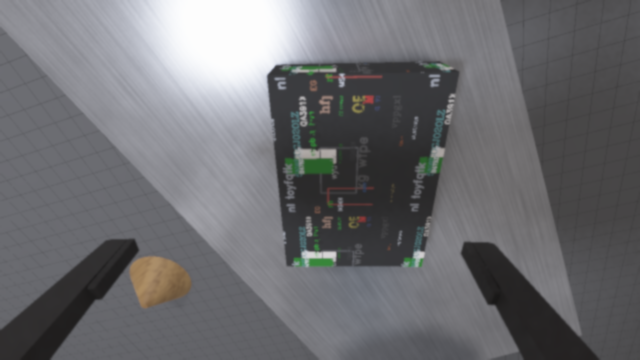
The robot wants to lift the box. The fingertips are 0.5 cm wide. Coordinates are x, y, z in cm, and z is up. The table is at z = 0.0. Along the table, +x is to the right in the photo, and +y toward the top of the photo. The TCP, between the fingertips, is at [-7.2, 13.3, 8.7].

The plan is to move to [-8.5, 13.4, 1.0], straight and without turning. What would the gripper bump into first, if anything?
The box
